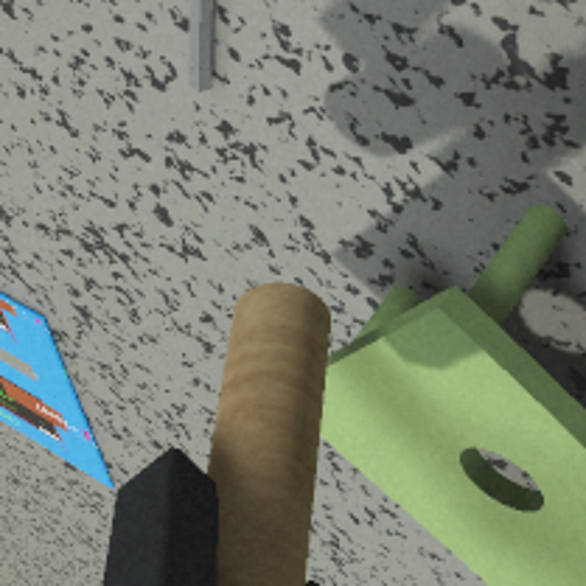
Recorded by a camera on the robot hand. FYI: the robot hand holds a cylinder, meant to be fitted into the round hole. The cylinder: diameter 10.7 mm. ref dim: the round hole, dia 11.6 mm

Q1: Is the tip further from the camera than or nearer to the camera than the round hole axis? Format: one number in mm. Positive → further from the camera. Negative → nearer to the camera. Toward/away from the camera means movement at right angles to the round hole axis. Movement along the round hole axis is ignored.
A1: -10.3
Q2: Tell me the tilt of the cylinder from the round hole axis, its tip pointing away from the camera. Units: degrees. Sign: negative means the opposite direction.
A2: 21
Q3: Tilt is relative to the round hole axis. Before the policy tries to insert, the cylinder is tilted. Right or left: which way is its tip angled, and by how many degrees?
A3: Left, 24 degrees
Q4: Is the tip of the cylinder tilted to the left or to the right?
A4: The tip is tilted to the left.
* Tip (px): (282, 317)
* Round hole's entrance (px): (501, 480)
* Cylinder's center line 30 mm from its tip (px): (252, 543)
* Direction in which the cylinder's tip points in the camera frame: [0.12, -0.84, 0.54]
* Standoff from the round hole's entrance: 4.4 mm
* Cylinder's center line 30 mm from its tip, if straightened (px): (117, 529)
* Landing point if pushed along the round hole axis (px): (304, 289)
